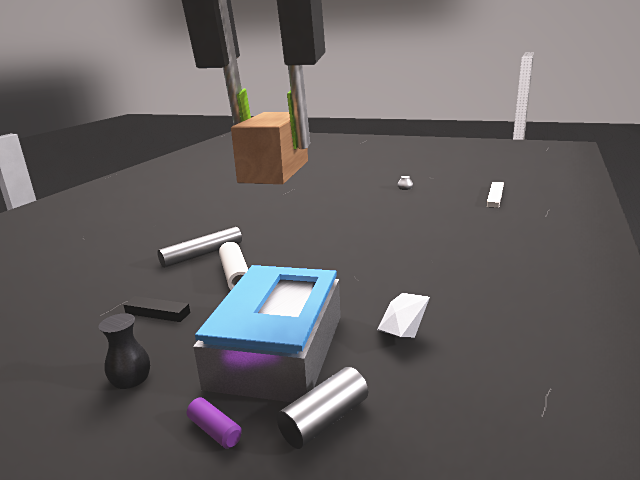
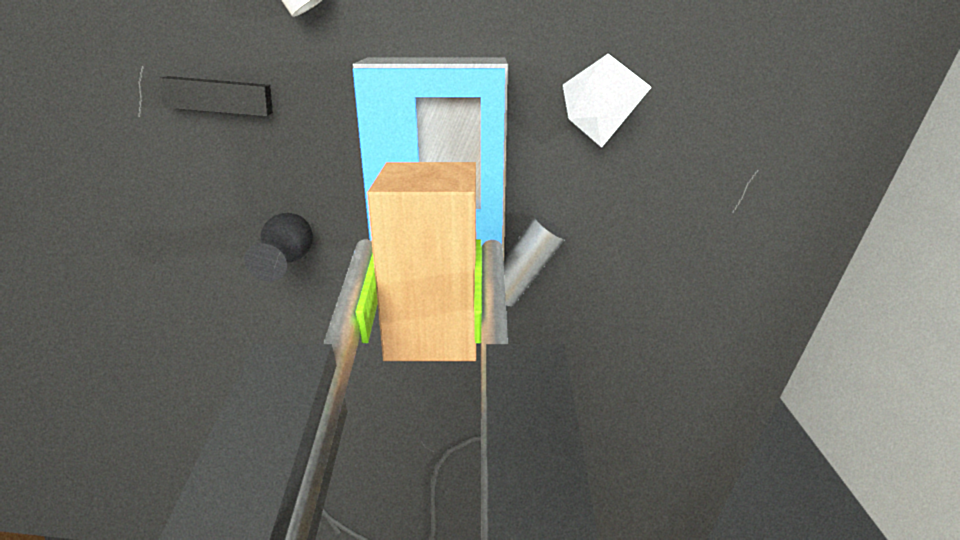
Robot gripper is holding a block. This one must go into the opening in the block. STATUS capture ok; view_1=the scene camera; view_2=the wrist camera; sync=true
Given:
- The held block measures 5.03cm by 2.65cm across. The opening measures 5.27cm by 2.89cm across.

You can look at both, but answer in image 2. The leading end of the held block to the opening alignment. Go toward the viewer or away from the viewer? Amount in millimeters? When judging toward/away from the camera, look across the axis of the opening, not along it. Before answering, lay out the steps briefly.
Image 2: leading end at (434, 239), opening at (449, 157)
Image 1: leading end at (275, 171), opening at (288, 293)
Let g be the gap along the axis, d the offset away from image 2's camera, and s the offset to the right in image 2
s ≈ 1.2 mm
In image 2 it looks 26.0 mm out along the axis: 0.26 g + 0.97 d - 0.01 s = 26.0
In image 1 it looks 70.9 mm out along the axis: 0.87 g - 0.41 d - 0.27 s = 70.9
Solving: g = 83.9 mm, d = 4.3 mm
Final answer: Toward, 4.3 mm
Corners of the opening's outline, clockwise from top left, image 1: (279, 274), (318, 276), (298, 316), (253, 312)
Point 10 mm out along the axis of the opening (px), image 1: (286, 280)
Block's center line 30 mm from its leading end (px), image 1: (270, 119)
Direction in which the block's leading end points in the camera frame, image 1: [0.04, 0.92, 0.39]
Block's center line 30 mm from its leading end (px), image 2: (425, 283)
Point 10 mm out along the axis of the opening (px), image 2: (448, 163)
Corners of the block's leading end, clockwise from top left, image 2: (388, 163), (473, 163), (474, 306), (399, 306)
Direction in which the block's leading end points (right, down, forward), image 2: [0.00, -0.43, 0.90]
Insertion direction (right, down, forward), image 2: [0.00, -0.44, 0.90]
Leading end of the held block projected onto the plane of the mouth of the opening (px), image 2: (449, 167)
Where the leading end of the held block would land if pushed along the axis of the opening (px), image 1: (285, 297)
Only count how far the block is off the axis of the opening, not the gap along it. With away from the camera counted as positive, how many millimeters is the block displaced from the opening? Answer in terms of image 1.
-4.7 mm
